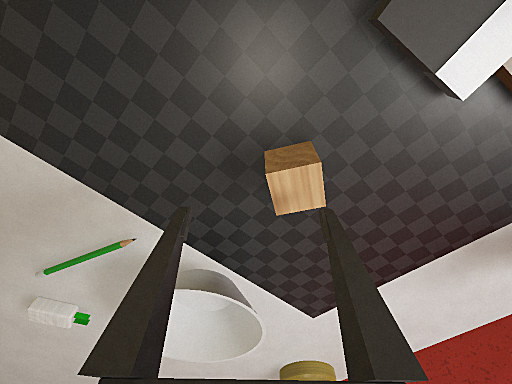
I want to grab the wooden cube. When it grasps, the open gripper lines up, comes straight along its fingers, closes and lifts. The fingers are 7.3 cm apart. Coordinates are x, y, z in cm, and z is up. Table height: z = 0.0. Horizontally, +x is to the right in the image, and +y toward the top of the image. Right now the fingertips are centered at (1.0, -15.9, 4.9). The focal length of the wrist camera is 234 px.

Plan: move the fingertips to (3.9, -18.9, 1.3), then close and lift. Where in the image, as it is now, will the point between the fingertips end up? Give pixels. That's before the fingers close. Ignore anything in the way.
(292, 211)

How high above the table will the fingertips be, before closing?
1.3 cm

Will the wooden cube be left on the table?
Yes

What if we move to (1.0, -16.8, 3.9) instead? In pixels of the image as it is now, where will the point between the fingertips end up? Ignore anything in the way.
(255, 211)

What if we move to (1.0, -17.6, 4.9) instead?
(255, 231)

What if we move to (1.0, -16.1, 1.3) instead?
(256, 181)
